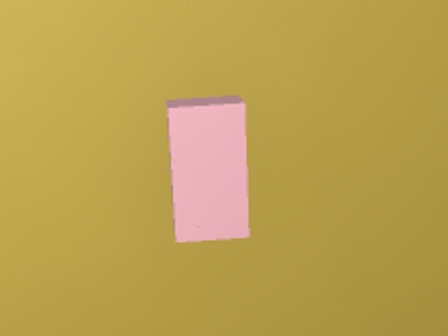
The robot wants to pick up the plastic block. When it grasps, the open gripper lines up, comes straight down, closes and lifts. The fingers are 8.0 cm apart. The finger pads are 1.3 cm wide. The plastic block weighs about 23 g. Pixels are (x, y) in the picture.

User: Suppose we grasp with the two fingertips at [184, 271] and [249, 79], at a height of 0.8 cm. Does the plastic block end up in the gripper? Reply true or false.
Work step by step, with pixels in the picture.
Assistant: Way in: clear.
The fingers overlap it by 1.0 cm from their tips.
Width at the pads: 5.6 cm
Once gripped, the pads press on it about 10° from head-on.
Weight: about 23 g
Center of mass: [207, 168], 0.5 cm horizontally from the middle of where it's gripped
The pads can hold that.
Answer: true
